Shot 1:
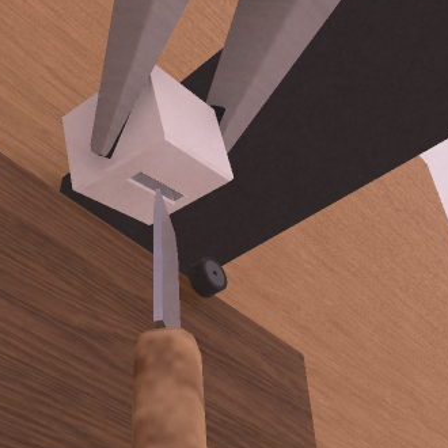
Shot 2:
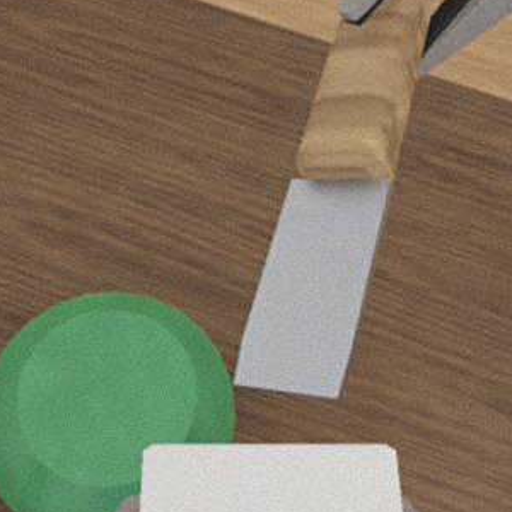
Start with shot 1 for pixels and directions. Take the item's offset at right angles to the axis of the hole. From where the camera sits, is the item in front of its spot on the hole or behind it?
in front

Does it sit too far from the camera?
No.

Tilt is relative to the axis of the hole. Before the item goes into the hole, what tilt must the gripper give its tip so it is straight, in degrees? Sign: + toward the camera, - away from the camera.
+15°

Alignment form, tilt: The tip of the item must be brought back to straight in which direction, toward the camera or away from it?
The tip must be brought back 15° toward the camera.

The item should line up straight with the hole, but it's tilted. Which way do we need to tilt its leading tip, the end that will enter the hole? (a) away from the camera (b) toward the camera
b

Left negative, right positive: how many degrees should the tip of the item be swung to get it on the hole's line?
-8°

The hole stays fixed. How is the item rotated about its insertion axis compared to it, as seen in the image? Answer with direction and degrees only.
clockwise 25 degrees

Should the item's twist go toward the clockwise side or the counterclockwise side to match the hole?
counterclockwise

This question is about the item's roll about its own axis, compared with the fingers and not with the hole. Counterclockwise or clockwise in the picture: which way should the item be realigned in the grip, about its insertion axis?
clockwise

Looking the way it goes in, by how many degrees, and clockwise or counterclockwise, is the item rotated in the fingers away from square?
It's rotated 15° counterclockwise away from square.
